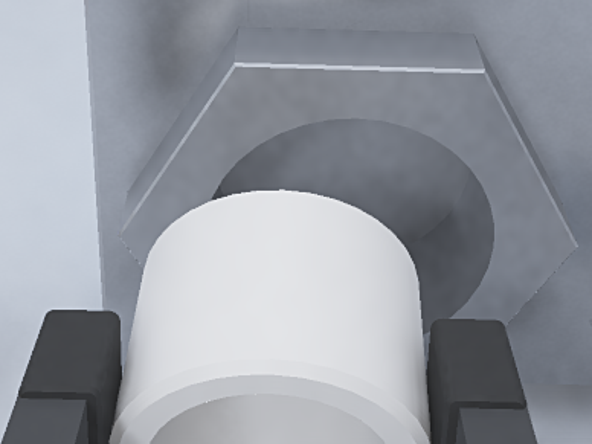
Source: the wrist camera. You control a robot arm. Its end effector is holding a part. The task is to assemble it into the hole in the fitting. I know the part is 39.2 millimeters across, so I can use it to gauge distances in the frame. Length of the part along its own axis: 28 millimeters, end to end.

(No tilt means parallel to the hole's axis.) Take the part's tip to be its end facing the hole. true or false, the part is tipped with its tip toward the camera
true
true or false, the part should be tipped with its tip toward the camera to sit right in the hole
false
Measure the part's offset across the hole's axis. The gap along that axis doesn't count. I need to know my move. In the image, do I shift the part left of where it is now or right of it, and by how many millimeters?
Right of it, 10 mm
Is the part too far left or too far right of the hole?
left
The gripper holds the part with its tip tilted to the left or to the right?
The tip is tilted to the right.
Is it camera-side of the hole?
Yes.
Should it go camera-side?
No.
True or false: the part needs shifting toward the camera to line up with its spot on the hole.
False
